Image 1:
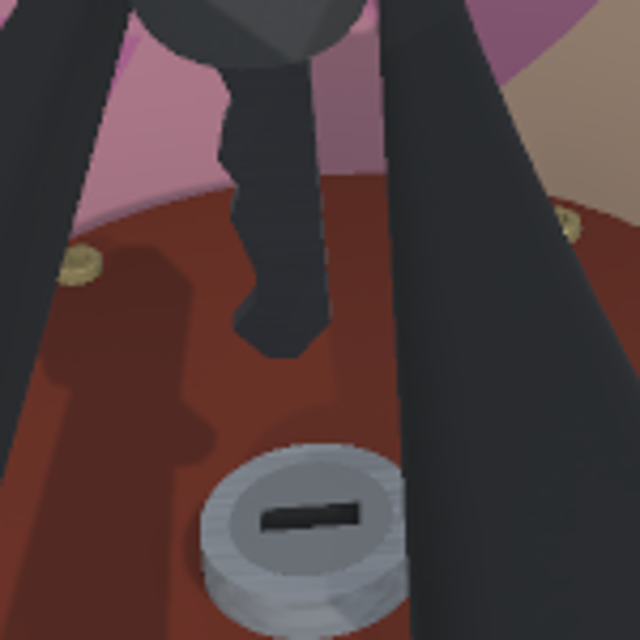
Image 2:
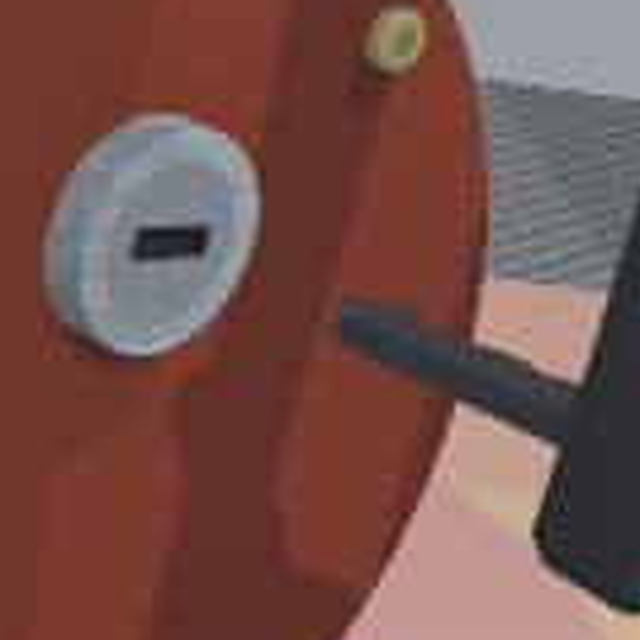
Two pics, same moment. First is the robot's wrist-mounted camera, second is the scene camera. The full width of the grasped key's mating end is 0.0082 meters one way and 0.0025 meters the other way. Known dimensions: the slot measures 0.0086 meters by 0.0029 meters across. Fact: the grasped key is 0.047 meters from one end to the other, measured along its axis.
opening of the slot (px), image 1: (310, 517)
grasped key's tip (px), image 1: (283, 349)
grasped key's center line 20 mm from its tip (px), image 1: (265, 135)
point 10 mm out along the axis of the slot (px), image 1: (302, 417)
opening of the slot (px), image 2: (170, 242)
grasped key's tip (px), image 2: (346, 311)
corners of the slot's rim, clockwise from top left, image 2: (135, 228), (212, 223), (204, 256), (128, 262)
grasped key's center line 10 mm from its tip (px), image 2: (451, 359)
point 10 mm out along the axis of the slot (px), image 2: (263, 286)
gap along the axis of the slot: 17.2 mm
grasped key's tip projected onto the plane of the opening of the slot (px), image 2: (181, 235)
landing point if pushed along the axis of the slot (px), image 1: (298, 523)
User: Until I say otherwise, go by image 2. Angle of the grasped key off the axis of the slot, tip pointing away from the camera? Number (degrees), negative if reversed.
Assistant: 0
